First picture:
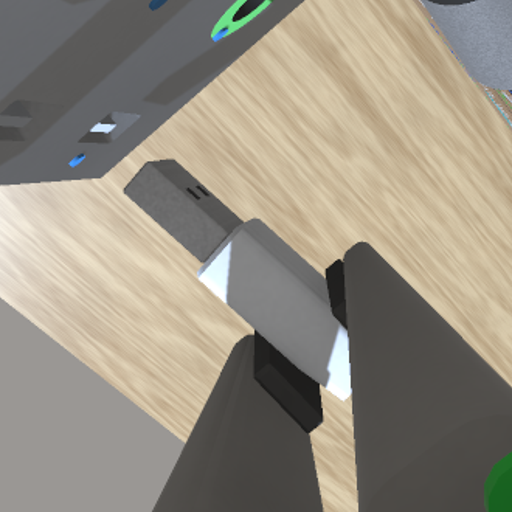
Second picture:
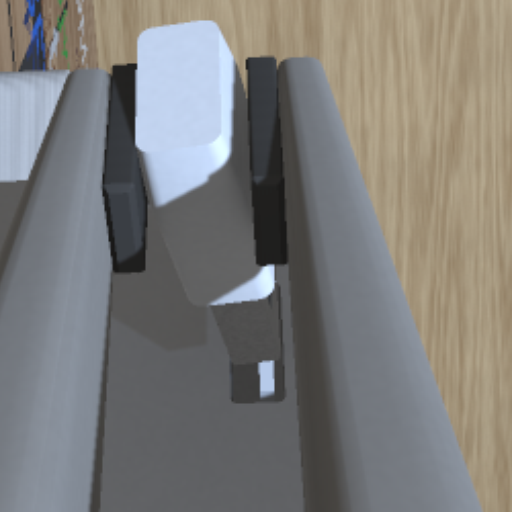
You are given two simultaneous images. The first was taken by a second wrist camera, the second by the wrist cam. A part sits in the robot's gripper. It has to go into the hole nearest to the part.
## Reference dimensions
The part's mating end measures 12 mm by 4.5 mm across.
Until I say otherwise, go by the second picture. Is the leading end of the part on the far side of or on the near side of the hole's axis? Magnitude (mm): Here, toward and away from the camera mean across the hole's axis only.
far side, 0.1 mm

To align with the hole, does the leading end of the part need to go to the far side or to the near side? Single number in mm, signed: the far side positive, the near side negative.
-0.1

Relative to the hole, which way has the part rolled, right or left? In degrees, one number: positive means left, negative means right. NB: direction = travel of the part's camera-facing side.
-1

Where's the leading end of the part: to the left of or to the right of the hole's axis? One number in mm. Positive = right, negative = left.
0.0

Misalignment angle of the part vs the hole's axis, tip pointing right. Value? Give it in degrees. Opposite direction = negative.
9

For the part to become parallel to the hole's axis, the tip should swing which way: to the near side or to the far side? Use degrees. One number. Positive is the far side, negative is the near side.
1
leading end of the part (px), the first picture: (147, 173)
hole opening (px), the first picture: (110, 128)
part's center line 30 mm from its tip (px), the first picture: (344, 349)
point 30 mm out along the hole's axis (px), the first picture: (278, 332)
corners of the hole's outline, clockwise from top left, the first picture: (76, 142), (111, 111), (142, 115), (110, 143)
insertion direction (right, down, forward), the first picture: [-0.63, -0.77, -0.03]
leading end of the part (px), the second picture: (254, 305)
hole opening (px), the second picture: (256, 341)
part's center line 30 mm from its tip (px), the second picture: (187, 110)
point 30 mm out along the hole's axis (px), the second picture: (246, 161)
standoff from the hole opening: 6.6 mm
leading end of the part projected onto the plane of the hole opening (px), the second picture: (256, 340)
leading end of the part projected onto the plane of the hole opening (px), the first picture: (110, 128)
